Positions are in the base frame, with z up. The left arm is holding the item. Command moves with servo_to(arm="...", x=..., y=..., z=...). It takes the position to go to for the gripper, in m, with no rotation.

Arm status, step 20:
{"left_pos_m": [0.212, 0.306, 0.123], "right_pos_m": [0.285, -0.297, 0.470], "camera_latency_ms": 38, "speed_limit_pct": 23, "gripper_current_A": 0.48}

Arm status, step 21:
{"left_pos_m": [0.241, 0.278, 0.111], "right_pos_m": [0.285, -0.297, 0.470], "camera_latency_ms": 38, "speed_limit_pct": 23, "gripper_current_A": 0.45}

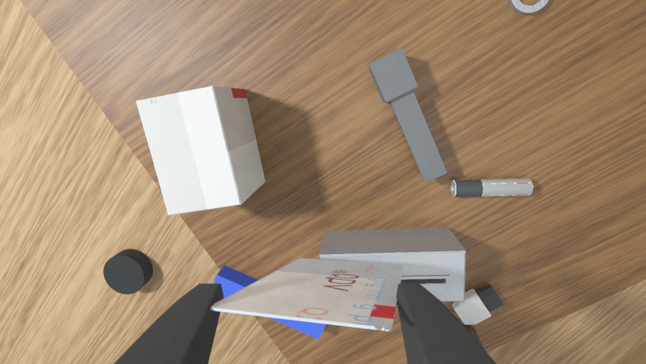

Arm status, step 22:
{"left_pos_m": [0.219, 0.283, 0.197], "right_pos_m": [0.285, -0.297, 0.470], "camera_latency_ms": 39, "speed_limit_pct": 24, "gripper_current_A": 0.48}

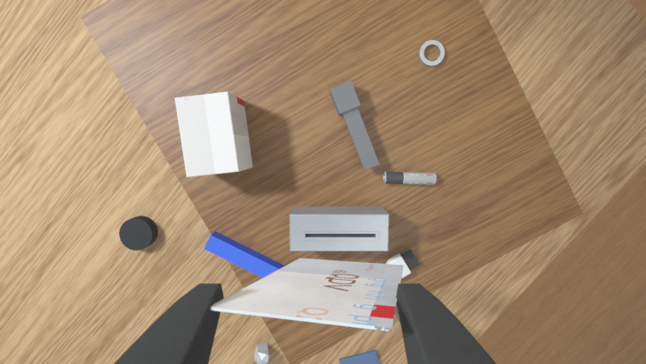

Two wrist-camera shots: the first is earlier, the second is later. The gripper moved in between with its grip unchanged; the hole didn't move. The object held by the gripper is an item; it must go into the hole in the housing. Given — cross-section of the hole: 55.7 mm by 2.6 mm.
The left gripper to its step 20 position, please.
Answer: servo_to(arm="left", x=0.212, y=0.306, z=0.123)

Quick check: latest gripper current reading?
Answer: 0.48 A
